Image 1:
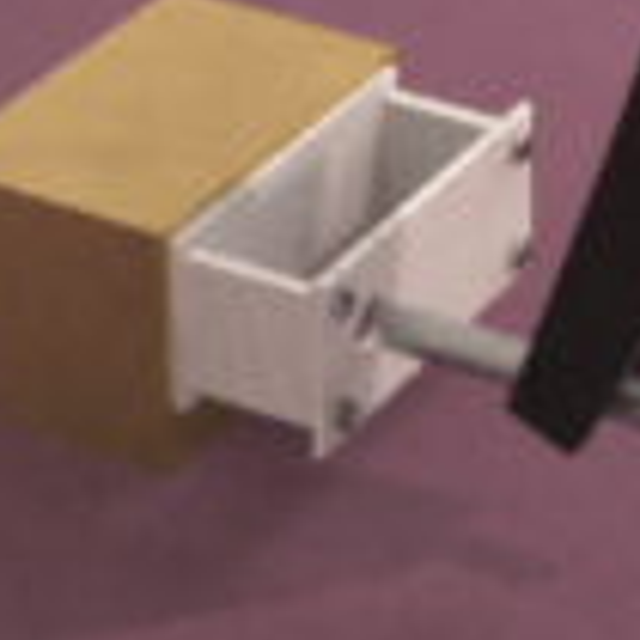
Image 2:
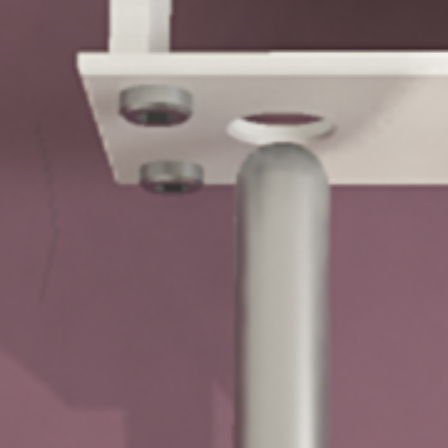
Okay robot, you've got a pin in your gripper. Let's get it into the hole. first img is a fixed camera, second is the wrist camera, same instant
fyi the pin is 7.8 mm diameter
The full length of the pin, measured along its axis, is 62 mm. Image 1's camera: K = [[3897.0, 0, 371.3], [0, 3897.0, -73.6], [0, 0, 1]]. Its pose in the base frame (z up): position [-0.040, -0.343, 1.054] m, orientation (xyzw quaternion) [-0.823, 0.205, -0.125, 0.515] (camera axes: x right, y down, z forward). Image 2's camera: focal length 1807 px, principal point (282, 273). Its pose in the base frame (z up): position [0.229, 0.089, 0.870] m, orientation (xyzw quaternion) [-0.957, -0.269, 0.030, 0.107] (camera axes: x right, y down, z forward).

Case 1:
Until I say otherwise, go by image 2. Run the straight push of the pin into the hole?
Yes. It's lined up and straight, so guide it straight in.
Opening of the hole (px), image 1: (372, 320)
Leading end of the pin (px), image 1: (379, 322)
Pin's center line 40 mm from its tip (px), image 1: (601, 391)
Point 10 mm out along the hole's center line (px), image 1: (426, 337)
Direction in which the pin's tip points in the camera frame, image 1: [-0.86, -0.22, 0.46]
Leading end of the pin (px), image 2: (282, 143)
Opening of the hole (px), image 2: (282, 129)
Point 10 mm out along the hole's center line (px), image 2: (282, 246)
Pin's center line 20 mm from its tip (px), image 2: (282, 382)
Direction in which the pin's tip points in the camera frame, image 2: [0.00, -0.98, 0.22]
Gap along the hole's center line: 0.13 cm
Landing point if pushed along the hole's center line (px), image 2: (282, 129)
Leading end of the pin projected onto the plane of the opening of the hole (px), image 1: (372, 319)
